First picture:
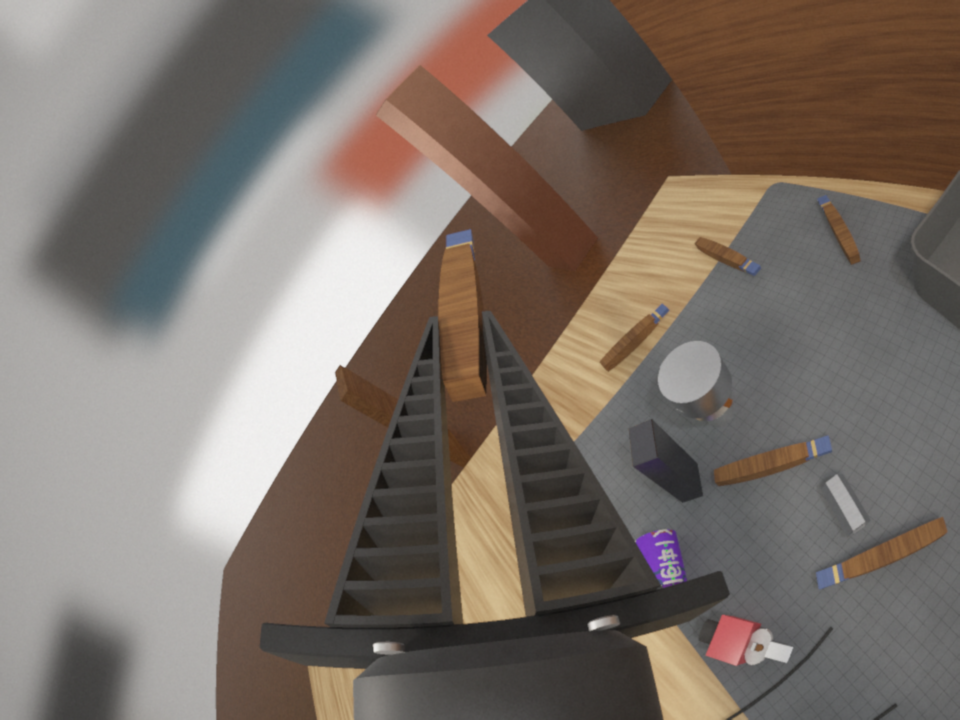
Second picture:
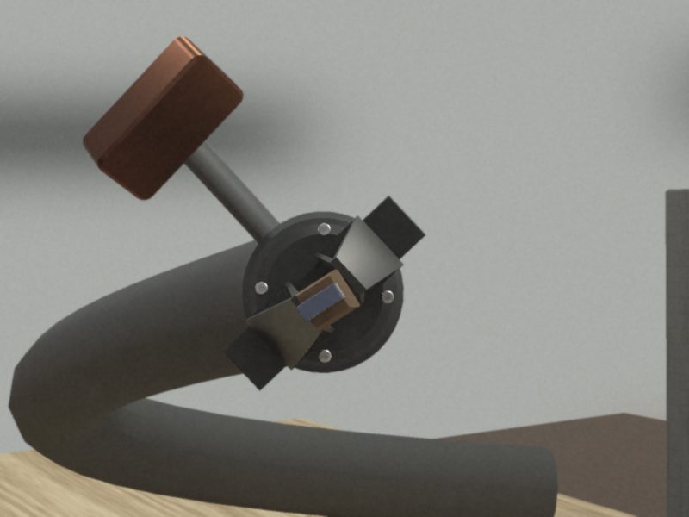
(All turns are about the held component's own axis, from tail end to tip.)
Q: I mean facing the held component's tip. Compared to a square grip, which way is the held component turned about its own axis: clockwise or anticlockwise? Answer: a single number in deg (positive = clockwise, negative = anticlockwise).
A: 11
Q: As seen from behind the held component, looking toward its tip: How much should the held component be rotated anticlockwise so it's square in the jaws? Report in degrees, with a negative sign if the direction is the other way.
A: -11
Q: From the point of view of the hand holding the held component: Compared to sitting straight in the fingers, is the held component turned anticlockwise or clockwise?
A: anticlockwise
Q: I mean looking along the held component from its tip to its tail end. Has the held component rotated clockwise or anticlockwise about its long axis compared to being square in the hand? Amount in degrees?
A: clockwise, 11°
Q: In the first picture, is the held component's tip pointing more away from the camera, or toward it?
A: away
